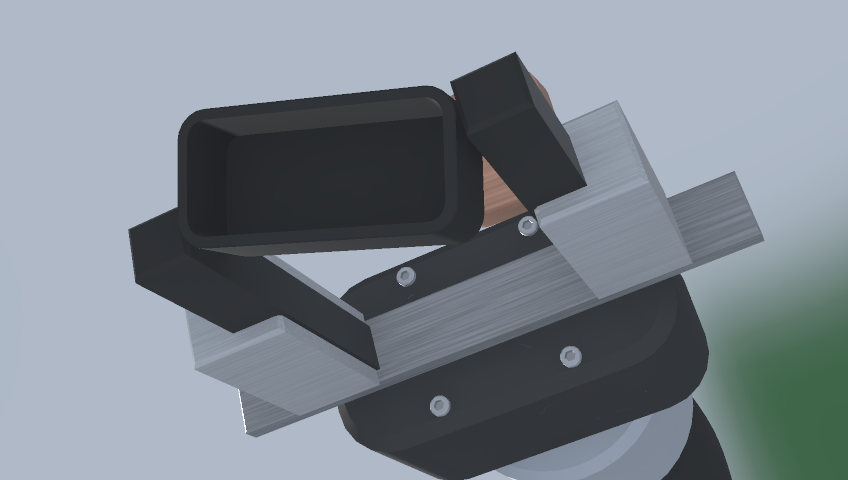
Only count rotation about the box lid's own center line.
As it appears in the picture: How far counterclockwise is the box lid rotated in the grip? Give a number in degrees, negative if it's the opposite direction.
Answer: -19

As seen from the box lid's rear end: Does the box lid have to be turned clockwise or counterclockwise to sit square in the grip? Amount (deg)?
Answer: Clockwise, 19°

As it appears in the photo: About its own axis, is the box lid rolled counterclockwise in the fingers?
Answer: No
